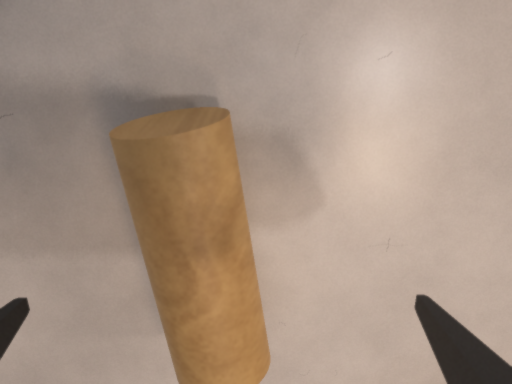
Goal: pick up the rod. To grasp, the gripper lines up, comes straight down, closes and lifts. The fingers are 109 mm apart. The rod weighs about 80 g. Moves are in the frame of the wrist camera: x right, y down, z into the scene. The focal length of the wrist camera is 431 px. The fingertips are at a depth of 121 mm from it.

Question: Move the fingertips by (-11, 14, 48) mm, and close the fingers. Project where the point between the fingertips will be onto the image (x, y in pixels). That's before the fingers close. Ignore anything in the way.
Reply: (203, 306)

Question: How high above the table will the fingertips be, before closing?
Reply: 23 mm

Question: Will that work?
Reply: Yes.

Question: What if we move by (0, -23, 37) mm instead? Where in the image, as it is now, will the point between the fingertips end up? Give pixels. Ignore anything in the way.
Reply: (229, 213)
